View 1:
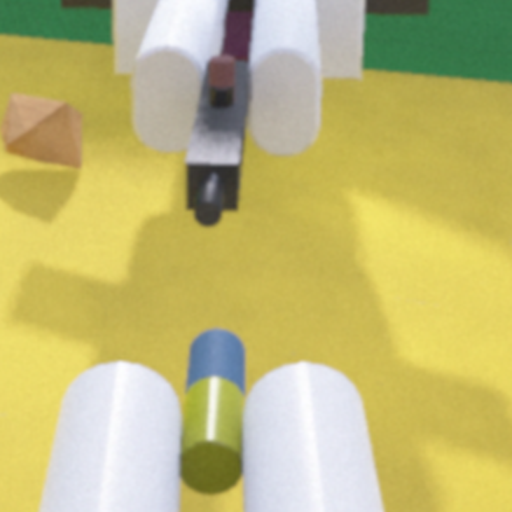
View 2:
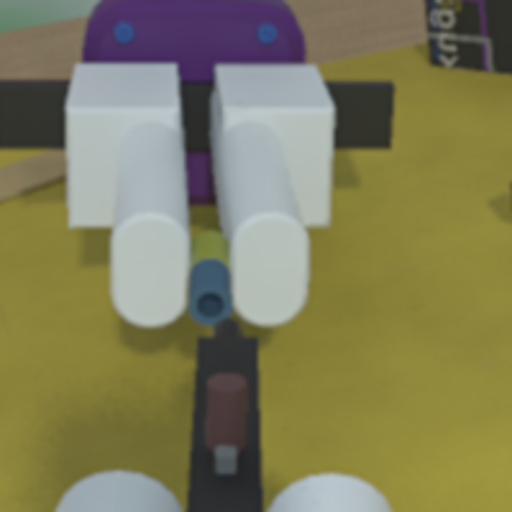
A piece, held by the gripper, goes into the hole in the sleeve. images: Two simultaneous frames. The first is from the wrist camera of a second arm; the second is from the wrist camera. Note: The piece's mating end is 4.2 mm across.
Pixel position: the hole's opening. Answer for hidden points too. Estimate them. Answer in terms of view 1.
(217, 353)
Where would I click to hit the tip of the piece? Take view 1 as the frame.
(207, 214)
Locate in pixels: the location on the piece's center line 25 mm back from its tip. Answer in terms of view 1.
(217, 151)
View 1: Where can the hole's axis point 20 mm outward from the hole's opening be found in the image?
(221, 280)
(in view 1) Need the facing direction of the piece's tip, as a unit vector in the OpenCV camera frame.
[-0.05, 0.34, -0.94]
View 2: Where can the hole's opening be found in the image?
(210, 305)
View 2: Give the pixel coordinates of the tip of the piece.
(227, 330)
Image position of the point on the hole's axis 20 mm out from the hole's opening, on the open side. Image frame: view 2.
(210, 361)
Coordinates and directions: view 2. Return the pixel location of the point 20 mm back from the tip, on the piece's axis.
(226, 399)
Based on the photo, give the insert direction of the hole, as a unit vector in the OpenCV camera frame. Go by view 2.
[-0.03, -0.33, 0.94]
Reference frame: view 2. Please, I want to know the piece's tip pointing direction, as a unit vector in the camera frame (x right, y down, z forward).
[0.00, -0.33, 0.95]
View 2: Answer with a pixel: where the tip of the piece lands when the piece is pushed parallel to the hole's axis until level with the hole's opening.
(225, 261)
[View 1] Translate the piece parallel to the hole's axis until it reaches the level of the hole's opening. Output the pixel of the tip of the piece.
(199, 299)
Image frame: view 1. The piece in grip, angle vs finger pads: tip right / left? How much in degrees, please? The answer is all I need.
0°
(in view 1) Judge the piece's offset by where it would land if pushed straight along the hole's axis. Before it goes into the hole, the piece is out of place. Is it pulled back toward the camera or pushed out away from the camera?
Pulled back
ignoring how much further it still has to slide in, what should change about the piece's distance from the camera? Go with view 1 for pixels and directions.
make it farther
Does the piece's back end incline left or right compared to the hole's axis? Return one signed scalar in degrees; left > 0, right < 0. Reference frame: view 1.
-1
